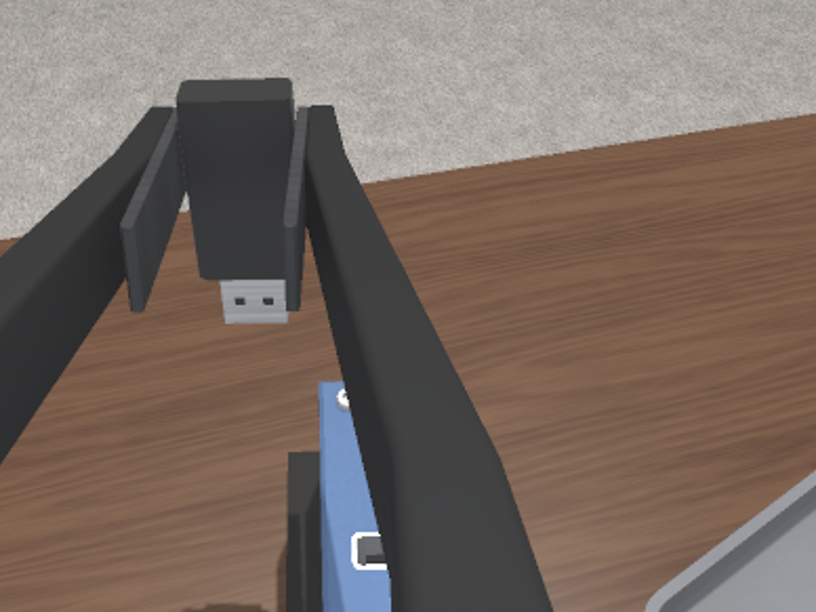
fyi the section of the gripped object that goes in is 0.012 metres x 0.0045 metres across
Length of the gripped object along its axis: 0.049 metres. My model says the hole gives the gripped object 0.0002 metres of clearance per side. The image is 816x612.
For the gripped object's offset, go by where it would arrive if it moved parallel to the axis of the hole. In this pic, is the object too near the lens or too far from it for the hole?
Too far
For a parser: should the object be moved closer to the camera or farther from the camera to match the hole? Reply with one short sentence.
It should be moved closer to the camera.
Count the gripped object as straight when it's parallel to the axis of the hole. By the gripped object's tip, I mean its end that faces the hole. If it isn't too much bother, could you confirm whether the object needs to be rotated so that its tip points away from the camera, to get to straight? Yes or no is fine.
Yes
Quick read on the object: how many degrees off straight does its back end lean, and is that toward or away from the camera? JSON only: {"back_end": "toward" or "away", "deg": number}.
{"back_end": "away", "deg": 3.3}
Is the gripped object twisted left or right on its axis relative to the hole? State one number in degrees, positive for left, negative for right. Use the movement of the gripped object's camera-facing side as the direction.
2.1
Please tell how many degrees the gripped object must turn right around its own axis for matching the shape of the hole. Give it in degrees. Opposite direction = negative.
2.1
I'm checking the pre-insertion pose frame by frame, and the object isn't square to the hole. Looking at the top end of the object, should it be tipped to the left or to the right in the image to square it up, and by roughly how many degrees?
To the right, about 1.9°
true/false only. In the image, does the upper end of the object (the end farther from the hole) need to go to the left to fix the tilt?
false
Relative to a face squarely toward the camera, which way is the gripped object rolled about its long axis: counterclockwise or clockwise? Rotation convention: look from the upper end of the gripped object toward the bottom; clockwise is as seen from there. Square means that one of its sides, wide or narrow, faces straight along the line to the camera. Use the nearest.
Clockwise
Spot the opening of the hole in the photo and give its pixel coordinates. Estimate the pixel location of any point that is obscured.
(395, 550)
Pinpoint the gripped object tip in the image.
(257, 315)
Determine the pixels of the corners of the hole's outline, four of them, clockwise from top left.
(356, 537), (432, 535), (435, 563), (357, 565)
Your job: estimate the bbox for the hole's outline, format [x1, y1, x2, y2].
[356, 535, 435, 565]
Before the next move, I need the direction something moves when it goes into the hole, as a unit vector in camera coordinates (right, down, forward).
[0.00, 0.80, 0.59]
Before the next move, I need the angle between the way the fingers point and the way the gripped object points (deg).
81.6
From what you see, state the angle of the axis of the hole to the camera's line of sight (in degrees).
31.0
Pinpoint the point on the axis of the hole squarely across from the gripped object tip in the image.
(398, 511)
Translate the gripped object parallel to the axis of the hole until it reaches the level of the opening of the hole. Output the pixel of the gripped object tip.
(260, 353)
